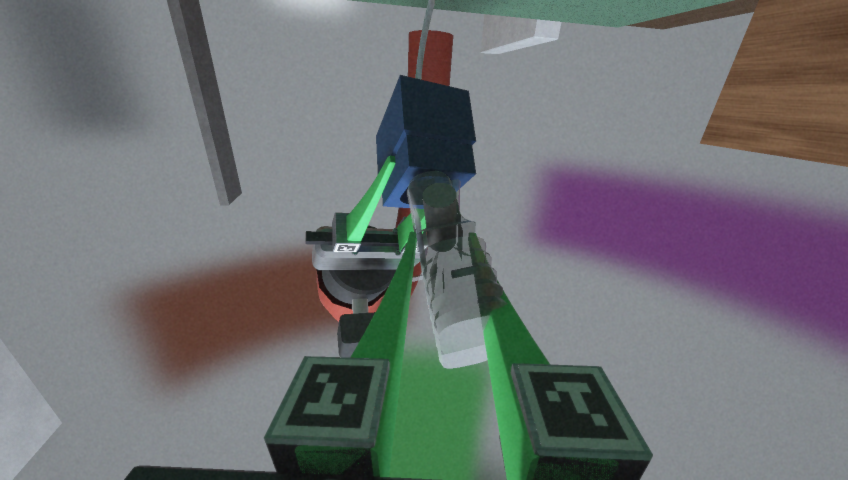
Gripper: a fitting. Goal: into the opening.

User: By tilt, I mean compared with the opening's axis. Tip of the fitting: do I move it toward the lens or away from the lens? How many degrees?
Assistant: Toward the lens, 20°
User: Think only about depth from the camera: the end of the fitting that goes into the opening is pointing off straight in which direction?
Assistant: Away from the camera
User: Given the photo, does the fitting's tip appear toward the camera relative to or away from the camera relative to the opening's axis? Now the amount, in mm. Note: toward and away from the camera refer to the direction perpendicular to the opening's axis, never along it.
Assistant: 9.1 mm toward
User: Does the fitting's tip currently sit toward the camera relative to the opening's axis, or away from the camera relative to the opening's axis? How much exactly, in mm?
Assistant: 9.1 mm toward
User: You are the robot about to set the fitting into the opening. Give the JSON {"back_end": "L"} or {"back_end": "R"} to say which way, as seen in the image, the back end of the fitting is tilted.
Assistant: {"back_end": "R"}
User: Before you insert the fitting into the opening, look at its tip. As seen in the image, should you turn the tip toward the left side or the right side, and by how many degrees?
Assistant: The right side, 7 degrees
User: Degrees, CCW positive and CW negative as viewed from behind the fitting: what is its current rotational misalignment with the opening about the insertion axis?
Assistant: 23°
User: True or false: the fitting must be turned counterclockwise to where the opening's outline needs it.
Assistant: False
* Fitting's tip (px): x=429, y=196
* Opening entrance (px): x=425, y=192
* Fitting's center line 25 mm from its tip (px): x=441, y=238
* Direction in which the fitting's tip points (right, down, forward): [-0.19, -0.80, 0.58]
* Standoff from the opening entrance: 6.3 mm
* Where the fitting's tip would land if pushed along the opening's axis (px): x=428, y=183
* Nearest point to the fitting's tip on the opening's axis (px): x=426, y=203
